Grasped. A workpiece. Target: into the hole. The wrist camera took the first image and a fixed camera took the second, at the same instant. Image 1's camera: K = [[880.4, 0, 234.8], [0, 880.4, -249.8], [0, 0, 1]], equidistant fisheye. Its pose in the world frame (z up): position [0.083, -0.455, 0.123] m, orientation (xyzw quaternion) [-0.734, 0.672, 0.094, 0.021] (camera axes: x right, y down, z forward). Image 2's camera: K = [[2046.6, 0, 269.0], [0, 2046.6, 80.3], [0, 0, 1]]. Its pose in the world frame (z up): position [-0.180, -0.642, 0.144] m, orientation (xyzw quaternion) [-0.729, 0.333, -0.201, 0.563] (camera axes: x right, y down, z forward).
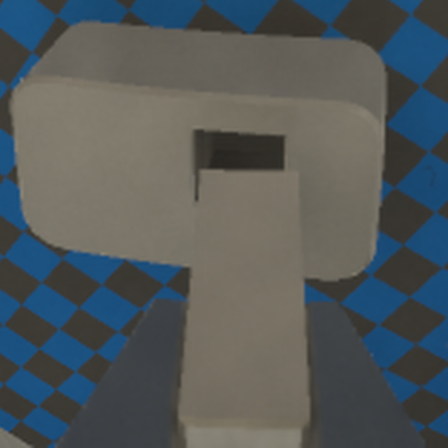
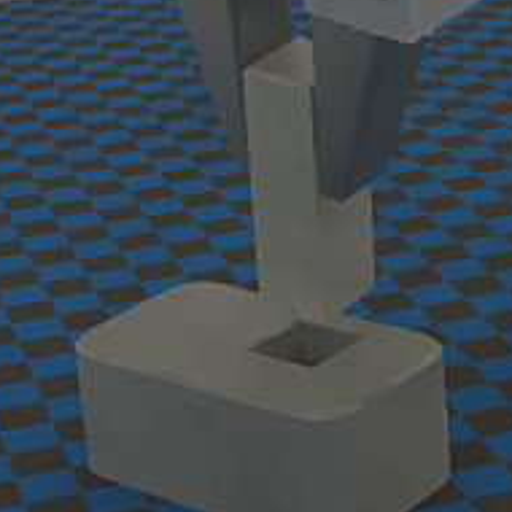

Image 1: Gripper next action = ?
Swing the workpiece's tail end 10 deg left and 6 deg to the near side, pivoting on its tip. Move the workpiece 0.0024 m left and 0.0011 m to the far side. Then guide it straight in.

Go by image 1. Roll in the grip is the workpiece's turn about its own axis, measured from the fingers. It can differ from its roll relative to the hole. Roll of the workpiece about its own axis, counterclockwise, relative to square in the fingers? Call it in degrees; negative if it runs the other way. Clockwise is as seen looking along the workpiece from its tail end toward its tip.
0

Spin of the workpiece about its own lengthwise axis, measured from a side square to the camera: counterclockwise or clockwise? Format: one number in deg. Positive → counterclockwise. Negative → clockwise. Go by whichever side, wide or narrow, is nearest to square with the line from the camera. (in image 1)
0
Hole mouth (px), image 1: (238, 171)
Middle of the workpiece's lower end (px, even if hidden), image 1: (248, 201)
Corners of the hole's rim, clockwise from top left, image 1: (192, 130), (284, 137), (282, 211), (194, 203)
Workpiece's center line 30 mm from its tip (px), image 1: (244, 388)
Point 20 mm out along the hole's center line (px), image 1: (209, 259)
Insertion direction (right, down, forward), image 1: [0.17, -0.10, 0.98]
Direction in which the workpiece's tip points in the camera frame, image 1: [0.02, -0.23, 0.97]
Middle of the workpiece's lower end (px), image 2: (317, 296)
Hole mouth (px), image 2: (305, 342)
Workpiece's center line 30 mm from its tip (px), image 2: (307, 115)
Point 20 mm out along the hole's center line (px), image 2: (294, 215)
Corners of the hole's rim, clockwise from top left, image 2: (247, 348), (299, 319), (363, 335), (311, 366)
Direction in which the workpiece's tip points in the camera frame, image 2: [0.06, 0.88, 0.47]
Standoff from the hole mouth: 0.0077 m
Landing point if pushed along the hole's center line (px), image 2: (321, 344)
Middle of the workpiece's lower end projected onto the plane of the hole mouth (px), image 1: (257, 170)

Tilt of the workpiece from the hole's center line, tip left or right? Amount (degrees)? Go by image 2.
Left, 1 deg
